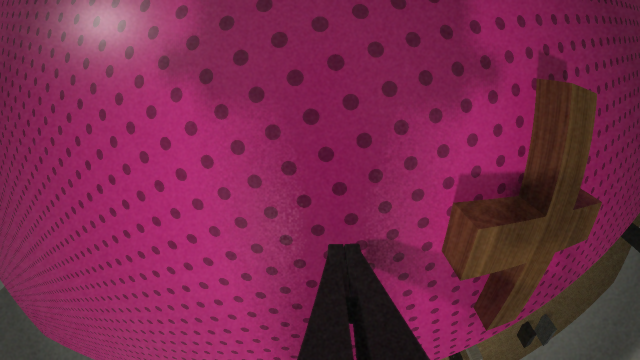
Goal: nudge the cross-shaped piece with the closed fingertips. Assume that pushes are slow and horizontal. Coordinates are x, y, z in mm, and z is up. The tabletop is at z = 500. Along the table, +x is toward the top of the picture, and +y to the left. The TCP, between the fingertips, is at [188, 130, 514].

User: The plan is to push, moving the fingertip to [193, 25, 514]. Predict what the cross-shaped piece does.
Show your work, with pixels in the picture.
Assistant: The push goes from [342, 257] to [532, 230].
In the picture, it goes mostly right.
The center of mass is at [538, 225]. Projected to the push's height, it's at [541, 228].
The push's line passes through the center of mass.
Pushing right, through the center of mass, slides it with almost no turn.
Answer: It slides along with almost no turn.

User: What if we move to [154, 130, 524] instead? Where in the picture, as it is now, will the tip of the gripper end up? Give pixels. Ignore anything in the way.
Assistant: [340, 325]

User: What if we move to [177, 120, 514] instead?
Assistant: [364, 277]

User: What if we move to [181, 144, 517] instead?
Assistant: [307, 275]
